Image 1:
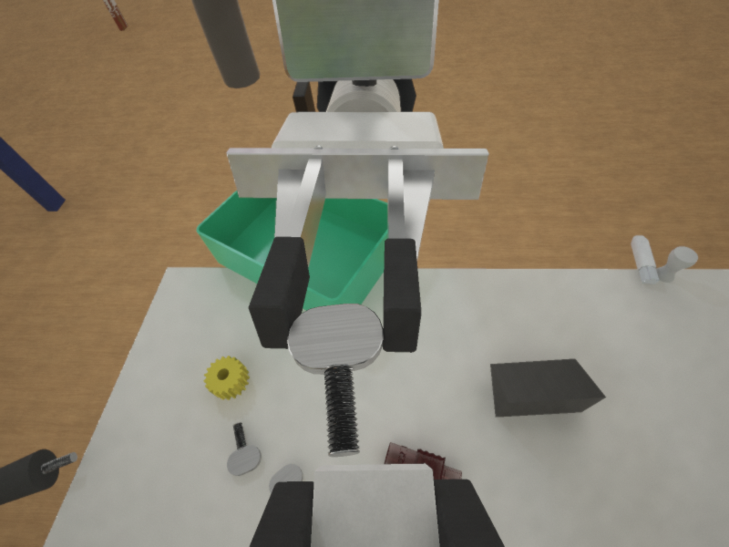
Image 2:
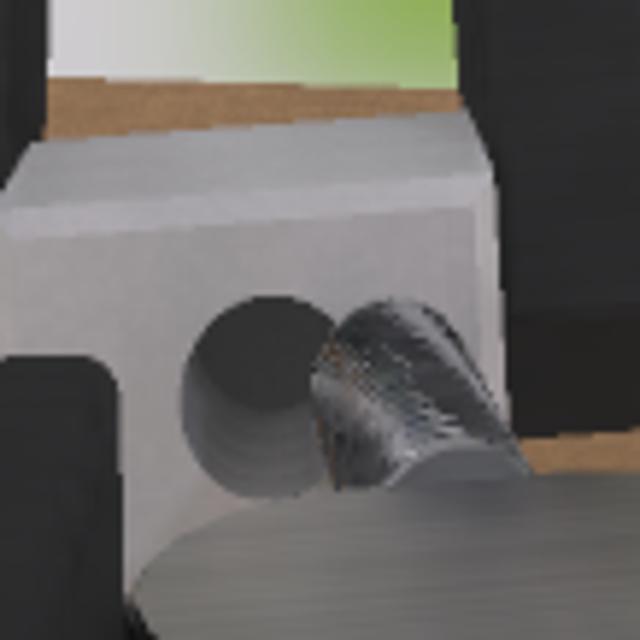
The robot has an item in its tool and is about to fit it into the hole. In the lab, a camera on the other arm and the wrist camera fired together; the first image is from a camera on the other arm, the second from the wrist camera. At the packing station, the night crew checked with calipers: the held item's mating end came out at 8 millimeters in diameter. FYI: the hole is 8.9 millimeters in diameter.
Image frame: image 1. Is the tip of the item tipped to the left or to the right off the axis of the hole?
Right
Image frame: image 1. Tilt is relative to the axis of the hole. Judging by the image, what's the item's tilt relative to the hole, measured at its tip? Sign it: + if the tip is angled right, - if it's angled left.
5°
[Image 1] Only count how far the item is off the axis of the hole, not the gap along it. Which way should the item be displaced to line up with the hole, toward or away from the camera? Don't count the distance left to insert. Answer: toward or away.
away
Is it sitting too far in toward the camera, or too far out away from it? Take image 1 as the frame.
Too far in toward the camera
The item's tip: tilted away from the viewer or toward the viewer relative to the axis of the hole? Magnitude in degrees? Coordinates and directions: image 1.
Toward, 2°
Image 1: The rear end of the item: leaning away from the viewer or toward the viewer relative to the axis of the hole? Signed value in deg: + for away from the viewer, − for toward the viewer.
2
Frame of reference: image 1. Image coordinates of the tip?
(344,454)
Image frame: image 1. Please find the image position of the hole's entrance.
(368,466)
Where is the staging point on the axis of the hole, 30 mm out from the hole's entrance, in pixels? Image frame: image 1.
(366,345)
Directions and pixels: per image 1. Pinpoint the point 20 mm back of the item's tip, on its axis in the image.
(338,372)
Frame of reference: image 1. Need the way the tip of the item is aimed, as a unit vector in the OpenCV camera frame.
[0.11, 0.84, -0.54]
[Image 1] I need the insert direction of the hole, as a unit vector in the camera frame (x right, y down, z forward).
[0.01, 0.86, -0.51]
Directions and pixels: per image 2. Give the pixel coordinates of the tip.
(389,385)
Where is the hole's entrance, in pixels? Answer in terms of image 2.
(270,397)
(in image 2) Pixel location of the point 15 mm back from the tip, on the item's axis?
(436,496)
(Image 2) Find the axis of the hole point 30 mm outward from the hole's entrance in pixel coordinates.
(262,634)
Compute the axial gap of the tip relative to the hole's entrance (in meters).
0.0026 m
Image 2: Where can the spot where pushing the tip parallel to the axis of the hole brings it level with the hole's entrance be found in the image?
(387,370)
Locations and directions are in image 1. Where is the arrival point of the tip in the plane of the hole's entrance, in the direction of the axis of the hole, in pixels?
(344,466)
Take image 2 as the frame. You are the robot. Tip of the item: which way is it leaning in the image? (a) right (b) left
b
